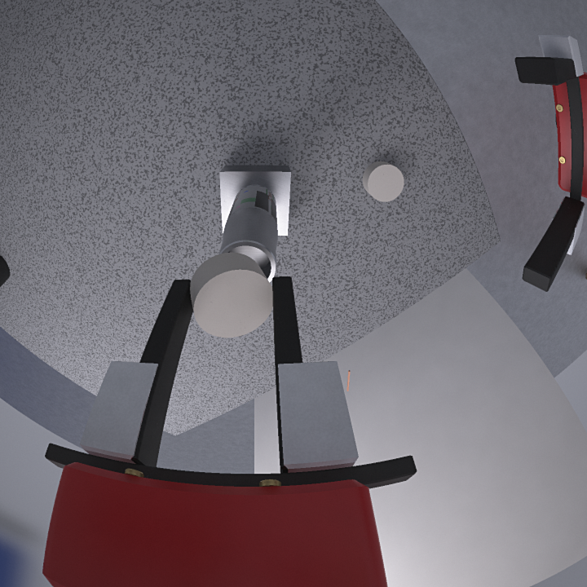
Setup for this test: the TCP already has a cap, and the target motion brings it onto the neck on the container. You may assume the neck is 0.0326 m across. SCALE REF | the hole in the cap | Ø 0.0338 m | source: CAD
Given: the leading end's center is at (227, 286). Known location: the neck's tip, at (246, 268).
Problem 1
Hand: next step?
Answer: Tilt the cap's back end 18 degrees left and 5 degrees to the far side, pivoting on its leading end. Move the cap 8 mm right and 3 mm to the near side. Then push it straight on.
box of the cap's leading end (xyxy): [189, 252, 262, 316]
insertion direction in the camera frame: [-0.07, -0.59, 0.80]
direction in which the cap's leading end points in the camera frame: [-0.39, -0.54, 0.74]
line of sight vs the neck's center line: 32 degrees
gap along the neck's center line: 15 mm
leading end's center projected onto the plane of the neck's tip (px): (230, 270)
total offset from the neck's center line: 9 mm
